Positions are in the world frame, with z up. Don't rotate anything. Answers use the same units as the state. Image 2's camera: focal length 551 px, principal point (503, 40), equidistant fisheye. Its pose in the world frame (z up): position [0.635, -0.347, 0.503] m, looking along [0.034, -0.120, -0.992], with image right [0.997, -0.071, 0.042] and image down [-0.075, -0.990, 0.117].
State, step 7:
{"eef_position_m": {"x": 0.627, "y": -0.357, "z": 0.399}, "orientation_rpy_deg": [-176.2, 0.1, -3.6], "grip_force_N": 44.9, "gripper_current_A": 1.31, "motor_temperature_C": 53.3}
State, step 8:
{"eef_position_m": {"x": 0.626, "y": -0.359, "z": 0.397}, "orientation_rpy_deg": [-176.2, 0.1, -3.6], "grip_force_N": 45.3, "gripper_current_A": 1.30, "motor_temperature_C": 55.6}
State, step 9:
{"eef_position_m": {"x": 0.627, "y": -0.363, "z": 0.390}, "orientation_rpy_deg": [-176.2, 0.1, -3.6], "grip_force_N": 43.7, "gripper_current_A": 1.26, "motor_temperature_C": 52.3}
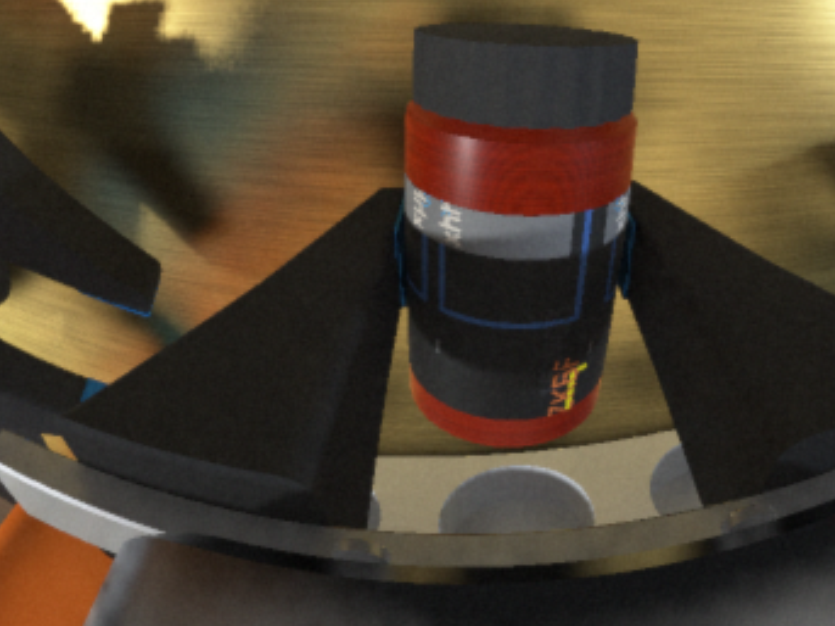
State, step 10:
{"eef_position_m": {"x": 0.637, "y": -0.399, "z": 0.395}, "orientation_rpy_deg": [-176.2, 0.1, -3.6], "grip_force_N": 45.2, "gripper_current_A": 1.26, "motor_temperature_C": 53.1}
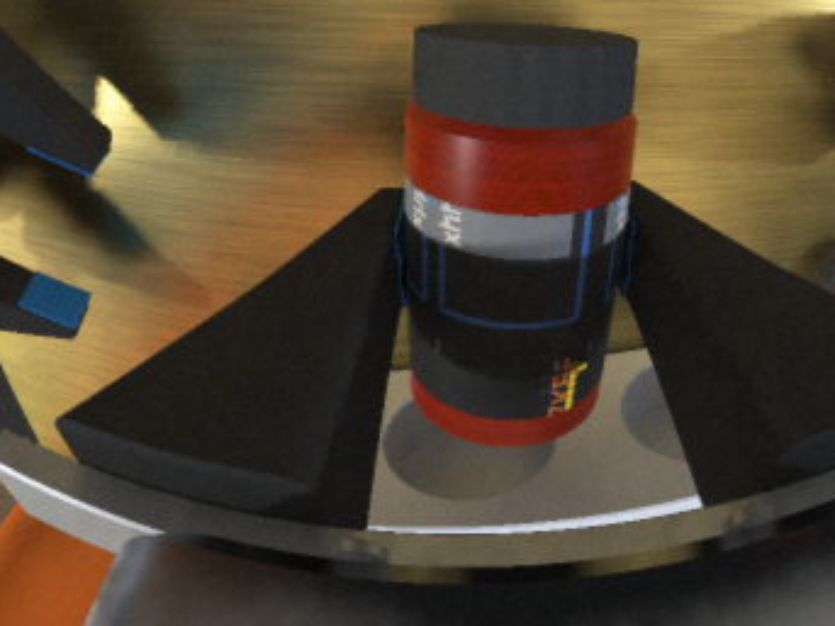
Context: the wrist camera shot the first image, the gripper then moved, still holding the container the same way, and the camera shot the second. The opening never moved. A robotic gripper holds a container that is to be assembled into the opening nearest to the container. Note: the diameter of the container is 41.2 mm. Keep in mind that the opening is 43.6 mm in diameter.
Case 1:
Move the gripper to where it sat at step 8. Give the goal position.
{"x": 0.626, "y": -0.359, "z": 0.397}

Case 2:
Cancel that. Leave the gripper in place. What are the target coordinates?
{"x": 0.637, "y": -0.399, "z": 0.395}
